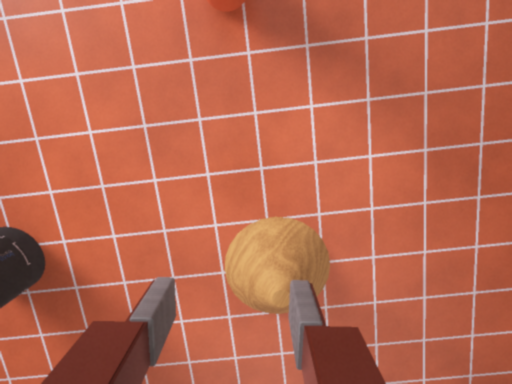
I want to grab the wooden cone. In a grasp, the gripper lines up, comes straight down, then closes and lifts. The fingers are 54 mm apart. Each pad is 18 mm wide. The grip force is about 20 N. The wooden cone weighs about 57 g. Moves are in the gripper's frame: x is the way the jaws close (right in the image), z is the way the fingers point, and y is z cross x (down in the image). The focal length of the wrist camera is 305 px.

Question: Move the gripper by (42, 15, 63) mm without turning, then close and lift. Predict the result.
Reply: A finger hits the wooden cone on the way in.

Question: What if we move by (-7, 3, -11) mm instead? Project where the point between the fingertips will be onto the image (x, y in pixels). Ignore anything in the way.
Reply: (213, 319)

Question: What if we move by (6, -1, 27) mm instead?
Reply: (246, 270)

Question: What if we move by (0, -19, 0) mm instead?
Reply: (232, 262)

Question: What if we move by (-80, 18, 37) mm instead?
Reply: (105, 287)
